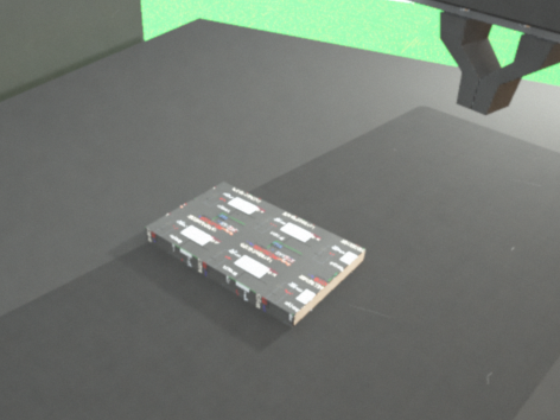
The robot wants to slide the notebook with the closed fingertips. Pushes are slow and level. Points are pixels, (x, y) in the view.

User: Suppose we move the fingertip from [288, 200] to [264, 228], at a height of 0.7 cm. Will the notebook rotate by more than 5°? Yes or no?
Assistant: No
